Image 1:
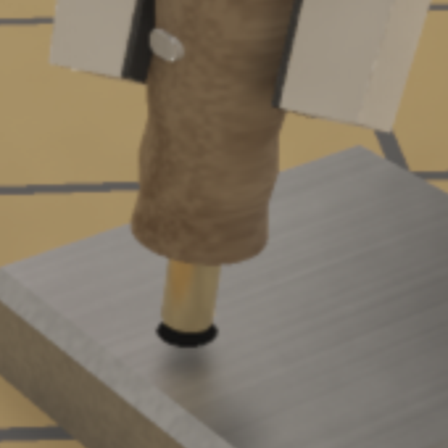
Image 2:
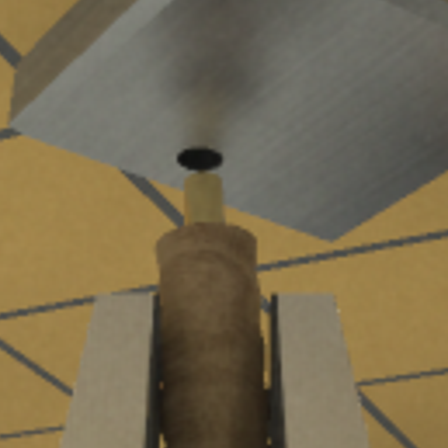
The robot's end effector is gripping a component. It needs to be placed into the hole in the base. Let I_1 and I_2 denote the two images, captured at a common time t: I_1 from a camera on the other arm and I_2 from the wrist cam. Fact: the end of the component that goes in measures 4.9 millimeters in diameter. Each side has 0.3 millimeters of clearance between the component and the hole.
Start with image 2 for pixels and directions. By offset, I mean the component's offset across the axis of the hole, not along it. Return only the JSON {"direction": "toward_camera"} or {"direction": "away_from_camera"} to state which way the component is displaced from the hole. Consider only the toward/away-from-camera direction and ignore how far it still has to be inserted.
{"direction": "away_from_camera"}
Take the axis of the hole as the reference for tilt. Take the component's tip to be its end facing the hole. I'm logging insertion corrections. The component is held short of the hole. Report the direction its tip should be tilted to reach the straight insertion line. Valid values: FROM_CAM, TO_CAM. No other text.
TO_CAM
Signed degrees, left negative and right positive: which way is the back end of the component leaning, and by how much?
+5°
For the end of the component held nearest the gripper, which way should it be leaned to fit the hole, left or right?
left
